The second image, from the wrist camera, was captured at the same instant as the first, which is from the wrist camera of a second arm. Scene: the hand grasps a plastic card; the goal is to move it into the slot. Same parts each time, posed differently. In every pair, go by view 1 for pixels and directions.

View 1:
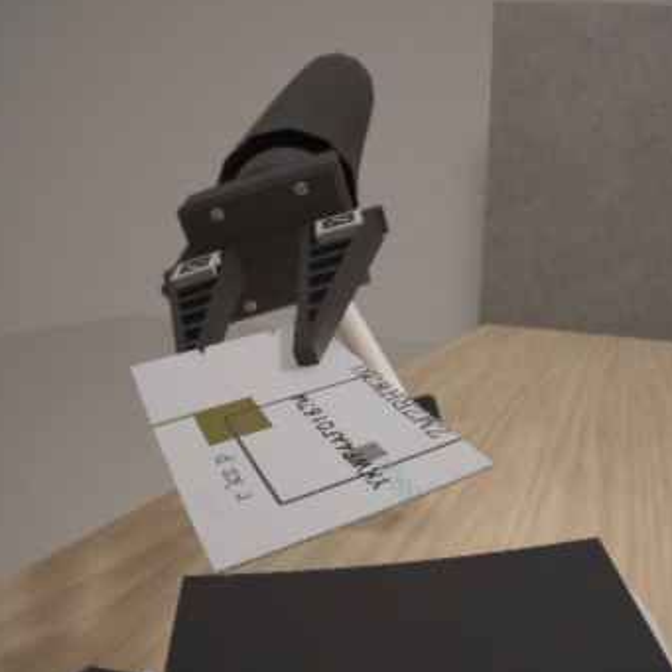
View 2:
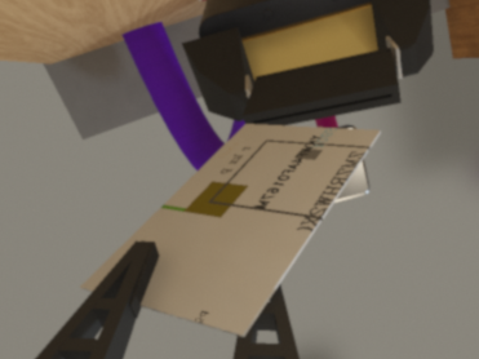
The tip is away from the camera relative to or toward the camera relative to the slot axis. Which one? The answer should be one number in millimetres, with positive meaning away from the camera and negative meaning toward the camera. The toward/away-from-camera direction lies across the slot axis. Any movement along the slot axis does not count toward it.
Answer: 2

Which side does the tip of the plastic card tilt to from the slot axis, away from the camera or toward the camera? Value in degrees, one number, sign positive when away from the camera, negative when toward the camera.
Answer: 3

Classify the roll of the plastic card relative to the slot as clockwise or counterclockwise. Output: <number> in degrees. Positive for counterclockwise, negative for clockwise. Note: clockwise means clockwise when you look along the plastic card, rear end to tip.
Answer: -1
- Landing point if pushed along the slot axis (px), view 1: [376, 594]
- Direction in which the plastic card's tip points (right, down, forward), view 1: [0.55, 0.36, -0.76]

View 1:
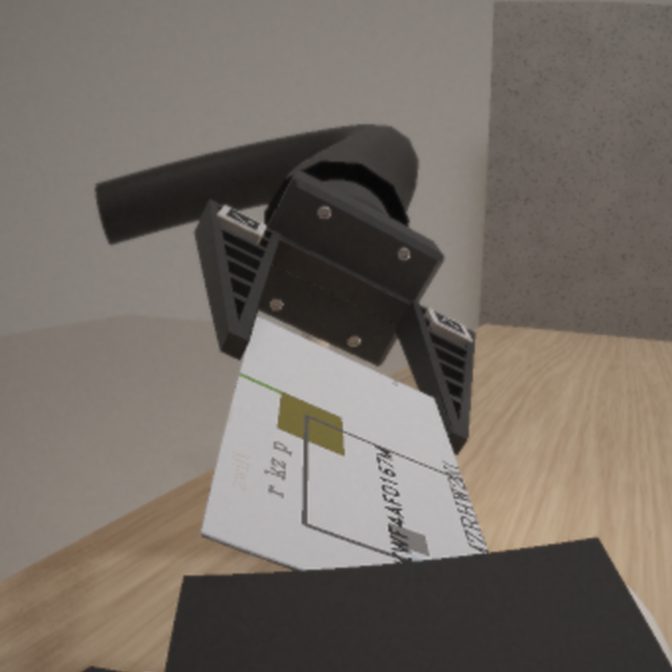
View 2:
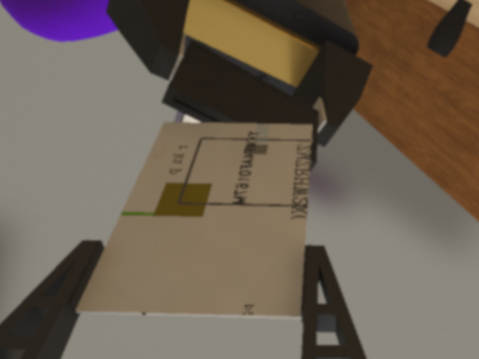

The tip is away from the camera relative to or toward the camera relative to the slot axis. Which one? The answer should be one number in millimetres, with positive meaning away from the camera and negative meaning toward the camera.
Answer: 4

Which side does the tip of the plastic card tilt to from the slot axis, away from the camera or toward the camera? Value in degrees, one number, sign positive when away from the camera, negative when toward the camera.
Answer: 0

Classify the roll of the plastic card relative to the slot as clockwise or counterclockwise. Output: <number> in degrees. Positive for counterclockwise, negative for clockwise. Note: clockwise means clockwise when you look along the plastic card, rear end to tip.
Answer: 31
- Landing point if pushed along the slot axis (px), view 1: [374, 602]
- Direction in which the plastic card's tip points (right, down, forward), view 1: [0.16, 0.41, -0.90]

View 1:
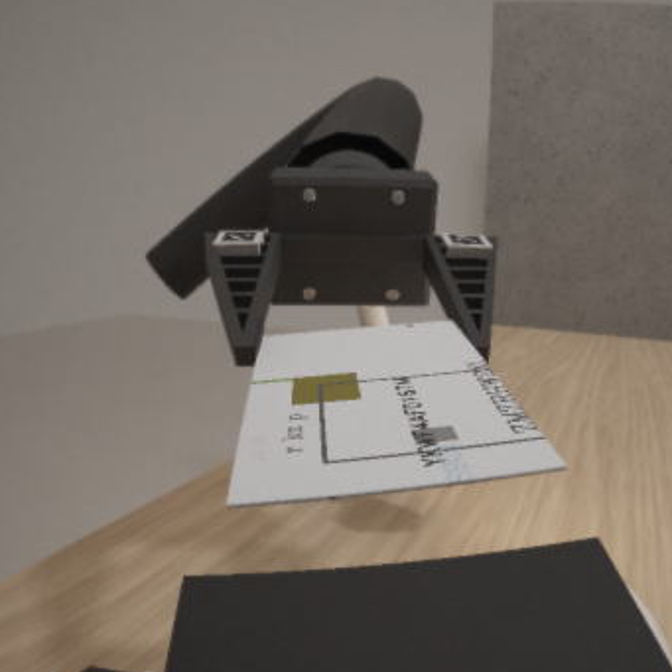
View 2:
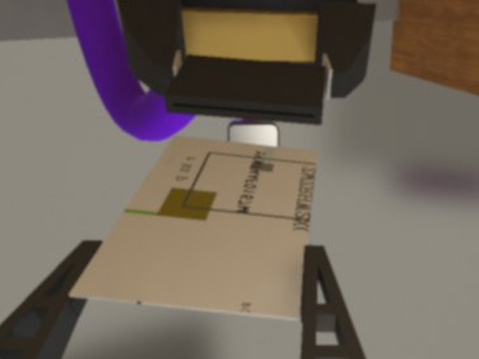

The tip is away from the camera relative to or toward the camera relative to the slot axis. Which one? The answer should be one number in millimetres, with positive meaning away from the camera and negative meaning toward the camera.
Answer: -7

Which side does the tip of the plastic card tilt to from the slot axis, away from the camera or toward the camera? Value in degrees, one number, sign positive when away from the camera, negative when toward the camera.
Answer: -4

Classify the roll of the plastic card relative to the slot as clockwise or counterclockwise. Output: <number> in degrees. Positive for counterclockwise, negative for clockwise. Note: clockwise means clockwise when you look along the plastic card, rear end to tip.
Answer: -1
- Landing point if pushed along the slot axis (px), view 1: [412, 543]
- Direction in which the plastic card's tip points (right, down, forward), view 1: [0.18, 0.33, -0.93]
